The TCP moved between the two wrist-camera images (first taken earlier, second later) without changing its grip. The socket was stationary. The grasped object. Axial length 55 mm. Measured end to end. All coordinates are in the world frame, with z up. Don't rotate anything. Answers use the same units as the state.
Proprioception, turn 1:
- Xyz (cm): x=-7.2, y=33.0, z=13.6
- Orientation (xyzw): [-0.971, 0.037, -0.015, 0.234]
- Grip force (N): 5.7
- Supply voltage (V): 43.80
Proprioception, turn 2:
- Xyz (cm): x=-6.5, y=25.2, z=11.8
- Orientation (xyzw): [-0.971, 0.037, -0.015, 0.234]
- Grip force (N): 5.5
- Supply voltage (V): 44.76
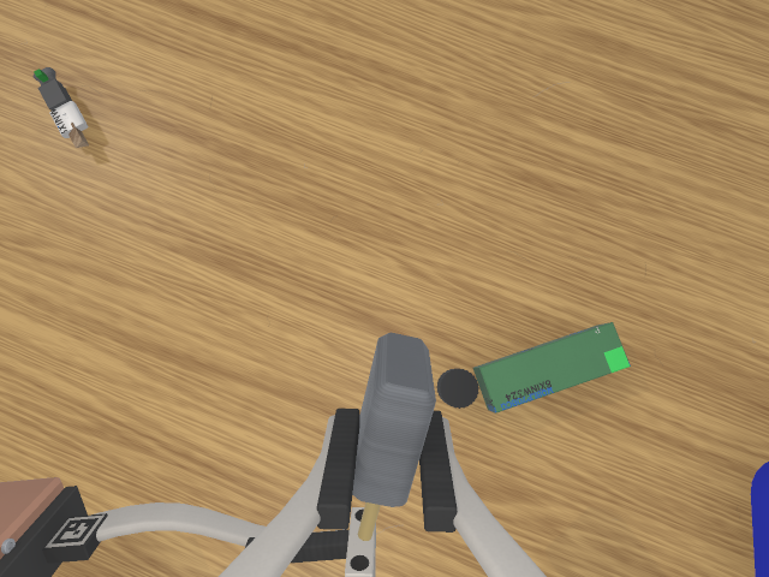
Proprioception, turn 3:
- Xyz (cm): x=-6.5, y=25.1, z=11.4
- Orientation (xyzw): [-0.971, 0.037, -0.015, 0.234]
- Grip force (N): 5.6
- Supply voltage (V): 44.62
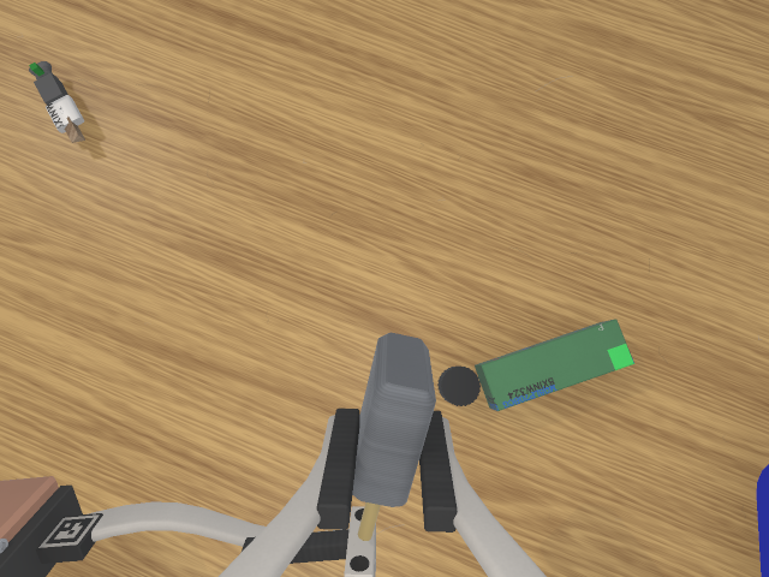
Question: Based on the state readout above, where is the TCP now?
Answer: x=-6.5, y=25.1, z=11.4
